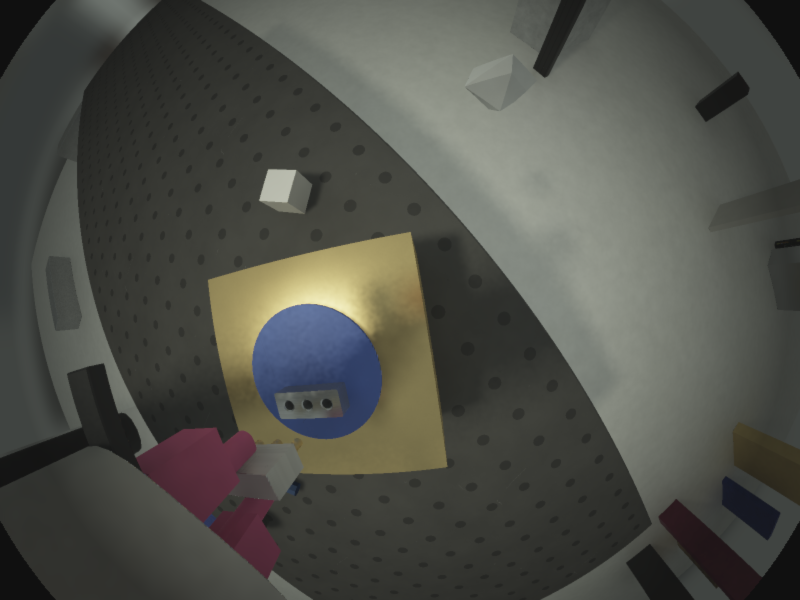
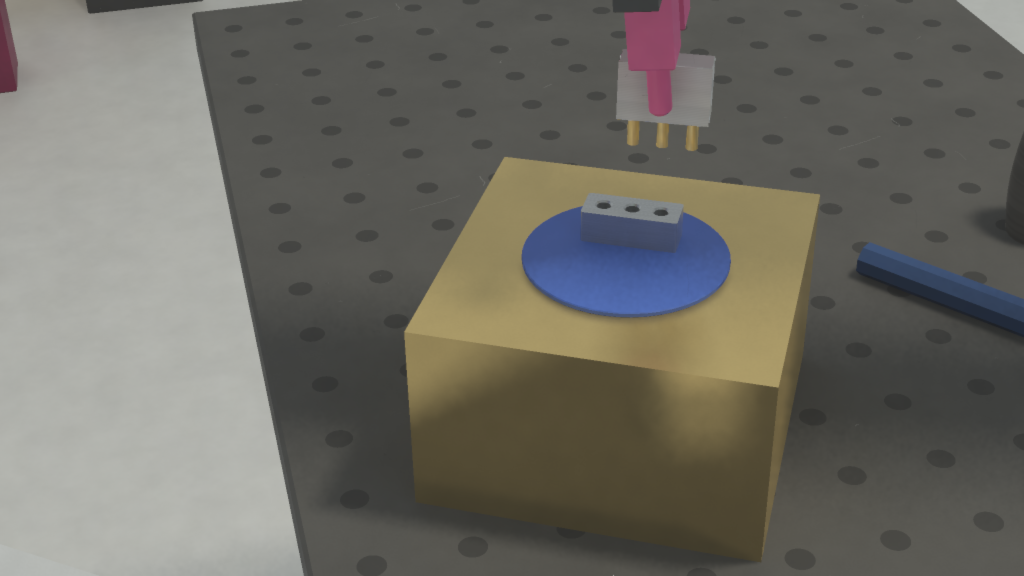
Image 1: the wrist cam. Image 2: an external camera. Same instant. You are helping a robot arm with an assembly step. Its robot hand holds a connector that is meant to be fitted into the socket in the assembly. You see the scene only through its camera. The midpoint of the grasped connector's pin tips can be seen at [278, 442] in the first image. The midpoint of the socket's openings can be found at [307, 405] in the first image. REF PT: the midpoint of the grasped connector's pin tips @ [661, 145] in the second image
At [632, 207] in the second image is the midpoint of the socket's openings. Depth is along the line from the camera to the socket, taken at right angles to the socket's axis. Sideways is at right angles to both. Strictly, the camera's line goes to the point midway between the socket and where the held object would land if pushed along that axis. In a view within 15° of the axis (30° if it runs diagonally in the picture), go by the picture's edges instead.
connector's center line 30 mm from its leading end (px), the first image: [247, 474]
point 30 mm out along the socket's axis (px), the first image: [282, 427]
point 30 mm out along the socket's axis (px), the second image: [634, 143]
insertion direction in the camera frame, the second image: [0.01, 0.83, 0.55]
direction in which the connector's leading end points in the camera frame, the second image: [-0.01, 0.85, 0.53]
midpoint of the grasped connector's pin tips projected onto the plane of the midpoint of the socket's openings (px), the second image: [659, 196]
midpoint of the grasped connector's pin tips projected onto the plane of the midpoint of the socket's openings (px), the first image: [297, 424]

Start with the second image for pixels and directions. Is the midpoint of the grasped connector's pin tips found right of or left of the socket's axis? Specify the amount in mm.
right, 11.1 mm

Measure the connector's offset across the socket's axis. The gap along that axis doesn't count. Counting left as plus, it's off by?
-11.1 mm

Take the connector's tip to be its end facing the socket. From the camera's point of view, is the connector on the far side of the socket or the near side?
The far side

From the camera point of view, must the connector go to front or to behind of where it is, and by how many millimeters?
To front, 9.9 mm

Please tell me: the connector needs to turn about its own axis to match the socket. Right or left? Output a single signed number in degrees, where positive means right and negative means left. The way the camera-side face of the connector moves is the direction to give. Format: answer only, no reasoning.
-4.4

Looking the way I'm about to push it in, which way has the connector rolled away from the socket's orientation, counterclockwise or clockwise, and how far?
Counterclockwise, 4.4°.

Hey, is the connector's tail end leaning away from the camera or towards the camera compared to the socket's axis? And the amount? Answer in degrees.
away, 1.9°

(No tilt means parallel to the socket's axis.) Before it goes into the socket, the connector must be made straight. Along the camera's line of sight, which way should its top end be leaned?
Toward the camera

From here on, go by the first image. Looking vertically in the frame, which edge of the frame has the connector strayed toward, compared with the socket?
The bottom edge

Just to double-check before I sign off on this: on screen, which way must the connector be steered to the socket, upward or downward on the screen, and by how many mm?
Upward, 4.4 mm
